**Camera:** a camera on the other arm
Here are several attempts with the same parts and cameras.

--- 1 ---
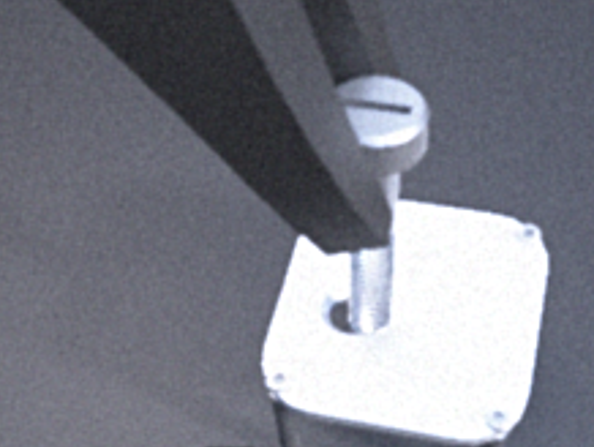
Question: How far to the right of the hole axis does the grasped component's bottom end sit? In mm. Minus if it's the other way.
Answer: +4.3

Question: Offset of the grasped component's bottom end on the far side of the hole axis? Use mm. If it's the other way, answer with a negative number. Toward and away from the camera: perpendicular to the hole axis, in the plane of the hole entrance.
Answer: -4.5
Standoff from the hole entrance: 2.5 mm

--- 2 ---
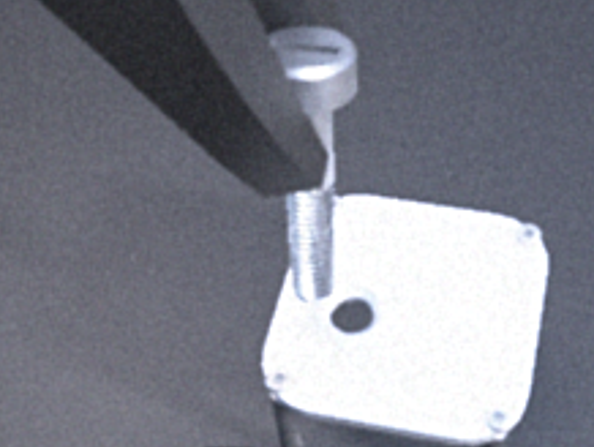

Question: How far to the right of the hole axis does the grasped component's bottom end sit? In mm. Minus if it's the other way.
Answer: -8.2

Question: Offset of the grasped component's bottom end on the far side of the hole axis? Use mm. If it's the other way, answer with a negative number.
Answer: +1.5
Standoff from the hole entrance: 6.1 mm

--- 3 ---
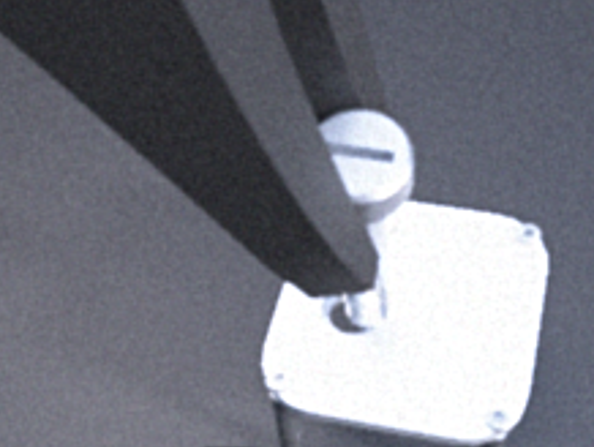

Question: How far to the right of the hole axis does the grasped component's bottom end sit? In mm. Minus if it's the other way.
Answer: +3.9

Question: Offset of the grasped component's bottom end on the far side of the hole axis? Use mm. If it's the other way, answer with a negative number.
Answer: -2.2
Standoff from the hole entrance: 3.2 mm
